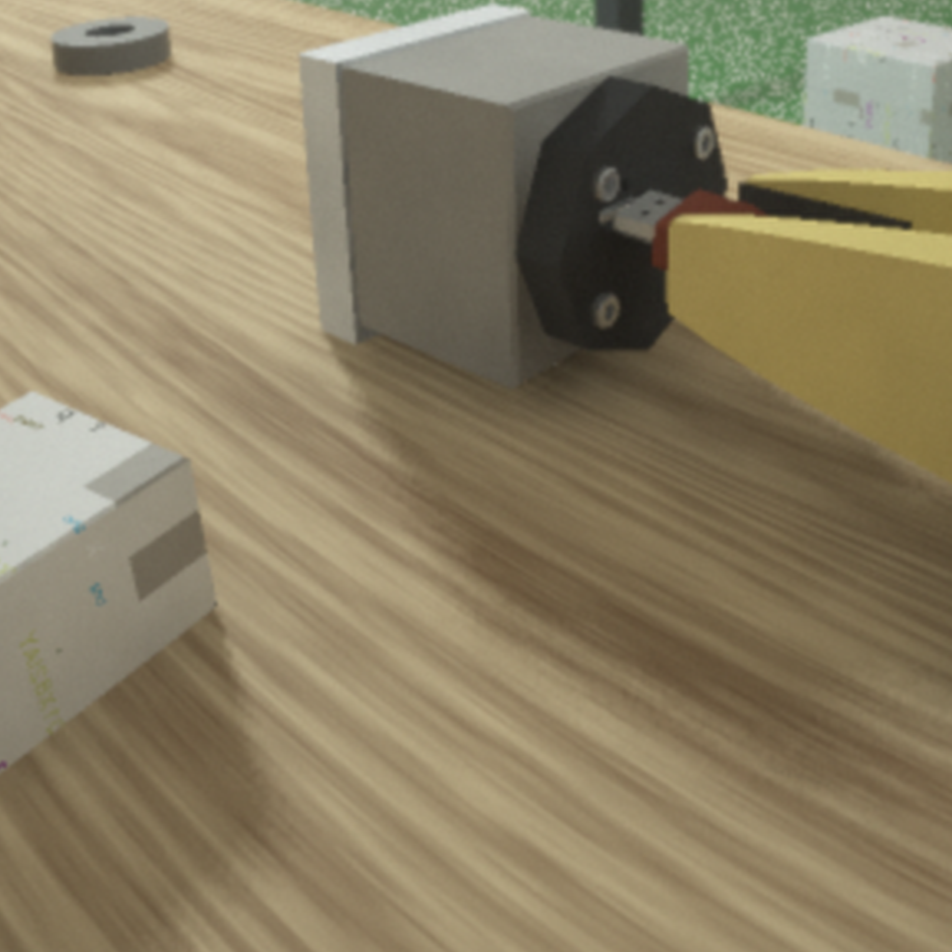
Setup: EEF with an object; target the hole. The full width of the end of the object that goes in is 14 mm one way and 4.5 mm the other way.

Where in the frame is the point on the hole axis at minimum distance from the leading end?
(630, 213)
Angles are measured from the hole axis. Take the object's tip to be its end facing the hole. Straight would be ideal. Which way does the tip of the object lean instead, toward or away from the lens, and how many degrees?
Toward the lens, 12°
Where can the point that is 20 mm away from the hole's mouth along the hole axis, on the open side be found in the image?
(714, 237)
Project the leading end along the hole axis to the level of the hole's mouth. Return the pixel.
(624, 211)
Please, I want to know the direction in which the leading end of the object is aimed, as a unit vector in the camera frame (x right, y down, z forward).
[-0.88, -0.26, 0.40]
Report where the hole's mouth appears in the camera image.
(624, 211)
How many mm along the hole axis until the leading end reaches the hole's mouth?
1.4 mm
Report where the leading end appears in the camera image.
(630, 212)
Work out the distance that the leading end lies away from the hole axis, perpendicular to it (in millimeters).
0.1
